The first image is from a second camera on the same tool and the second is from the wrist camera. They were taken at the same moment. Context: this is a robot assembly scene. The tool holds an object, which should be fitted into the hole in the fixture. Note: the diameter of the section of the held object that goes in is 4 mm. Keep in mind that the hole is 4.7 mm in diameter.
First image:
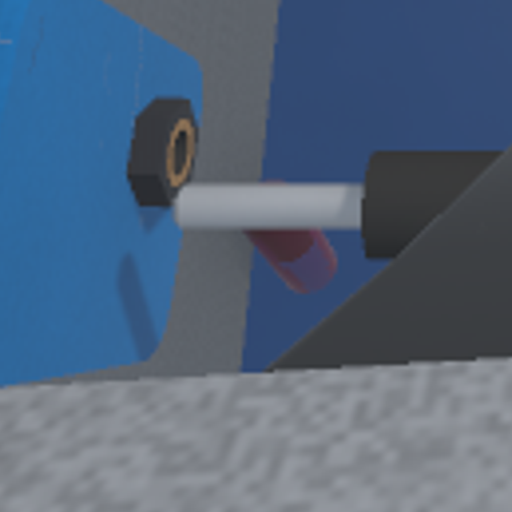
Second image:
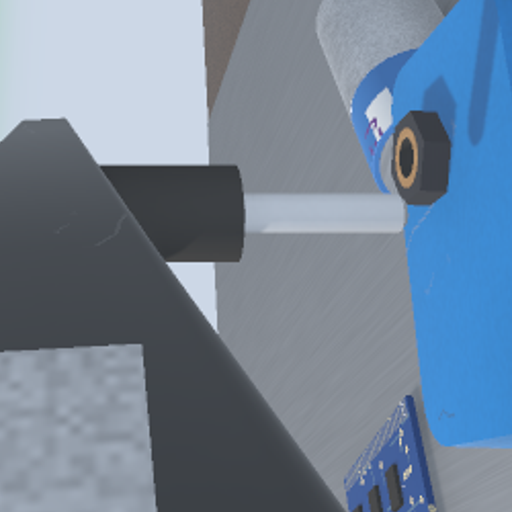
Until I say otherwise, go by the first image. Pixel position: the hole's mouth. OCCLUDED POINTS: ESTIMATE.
(180, 152)
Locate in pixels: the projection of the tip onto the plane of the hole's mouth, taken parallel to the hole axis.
(140, 205)
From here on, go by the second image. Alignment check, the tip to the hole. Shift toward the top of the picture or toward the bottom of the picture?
Up
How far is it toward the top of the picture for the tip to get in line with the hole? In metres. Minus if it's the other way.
0.0061
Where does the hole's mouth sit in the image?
(406, 157)
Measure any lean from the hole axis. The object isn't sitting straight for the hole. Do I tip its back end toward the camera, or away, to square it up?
Toward
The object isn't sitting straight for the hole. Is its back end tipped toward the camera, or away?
Away
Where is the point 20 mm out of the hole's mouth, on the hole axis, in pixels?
(236, 148)
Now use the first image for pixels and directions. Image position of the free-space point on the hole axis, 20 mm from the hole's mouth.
(379, 162)
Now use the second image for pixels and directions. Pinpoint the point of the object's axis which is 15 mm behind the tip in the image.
(264, 213)
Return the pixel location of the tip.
(403, 212)
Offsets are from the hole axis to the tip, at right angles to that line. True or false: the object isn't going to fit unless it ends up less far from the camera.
False
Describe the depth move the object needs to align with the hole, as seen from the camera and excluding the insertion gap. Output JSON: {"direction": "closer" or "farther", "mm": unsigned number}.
{"direction": "farther", "mm": 8.2}
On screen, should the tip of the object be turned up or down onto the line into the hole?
down
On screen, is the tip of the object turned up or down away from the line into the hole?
up
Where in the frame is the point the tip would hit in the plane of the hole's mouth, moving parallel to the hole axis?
(434, 214)
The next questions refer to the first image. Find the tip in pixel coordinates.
(177, 207)
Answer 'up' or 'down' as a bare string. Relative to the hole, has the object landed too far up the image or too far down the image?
down
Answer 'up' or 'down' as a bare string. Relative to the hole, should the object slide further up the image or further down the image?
up
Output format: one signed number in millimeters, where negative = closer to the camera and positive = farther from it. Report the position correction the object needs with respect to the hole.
8.7
